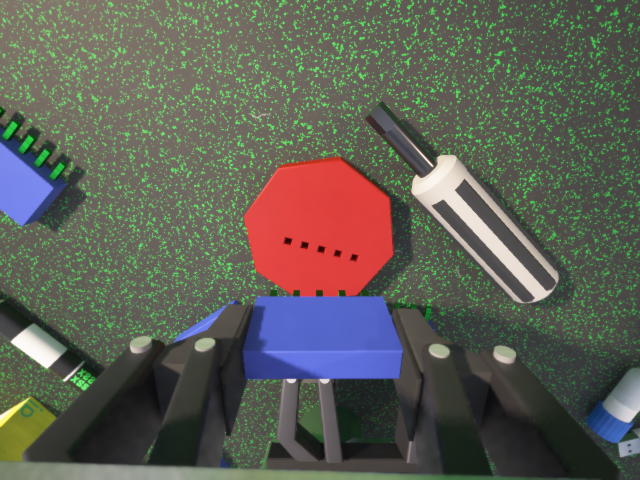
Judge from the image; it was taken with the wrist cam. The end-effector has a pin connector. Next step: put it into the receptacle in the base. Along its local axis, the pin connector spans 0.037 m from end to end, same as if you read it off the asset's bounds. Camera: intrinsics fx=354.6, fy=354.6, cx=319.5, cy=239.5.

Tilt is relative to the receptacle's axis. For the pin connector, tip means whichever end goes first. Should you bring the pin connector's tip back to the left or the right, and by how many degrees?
The right, 3.1°

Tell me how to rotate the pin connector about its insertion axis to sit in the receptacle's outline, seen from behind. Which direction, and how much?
Clockwise, 13.5 degrees

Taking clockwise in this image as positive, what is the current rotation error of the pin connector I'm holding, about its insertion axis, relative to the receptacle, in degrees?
-13.5°
